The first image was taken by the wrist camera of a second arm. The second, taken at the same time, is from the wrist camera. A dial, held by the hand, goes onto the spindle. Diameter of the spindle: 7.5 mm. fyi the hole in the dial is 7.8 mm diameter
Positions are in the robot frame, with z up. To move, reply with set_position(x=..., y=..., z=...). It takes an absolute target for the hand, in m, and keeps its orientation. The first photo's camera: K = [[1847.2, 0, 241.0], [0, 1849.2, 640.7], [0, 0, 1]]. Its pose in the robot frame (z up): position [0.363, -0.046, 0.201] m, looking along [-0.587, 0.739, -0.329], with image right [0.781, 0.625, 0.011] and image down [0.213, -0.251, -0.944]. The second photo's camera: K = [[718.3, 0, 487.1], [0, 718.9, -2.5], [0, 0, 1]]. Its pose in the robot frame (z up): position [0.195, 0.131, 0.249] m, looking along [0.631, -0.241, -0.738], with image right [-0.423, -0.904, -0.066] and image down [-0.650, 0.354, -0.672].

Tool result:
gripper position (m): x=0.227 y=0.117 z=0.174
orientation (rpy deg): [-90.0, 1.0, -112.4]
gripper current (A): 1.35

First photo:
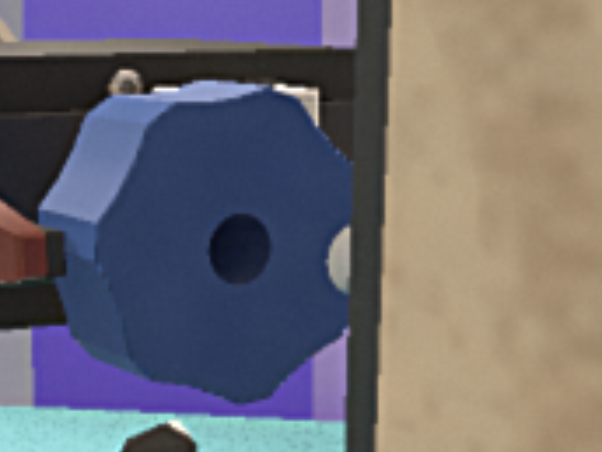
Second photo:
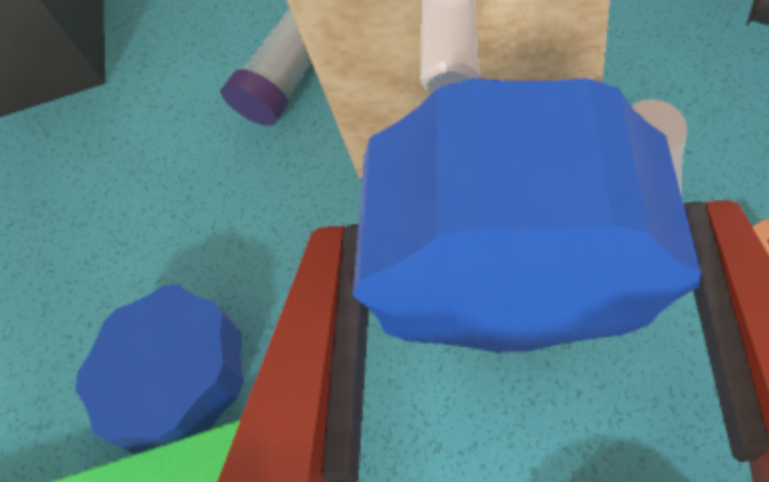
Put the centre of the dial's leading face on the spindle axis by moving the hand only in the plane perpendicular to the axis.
set_position(x=0.230, y=0.124, z=0.174)
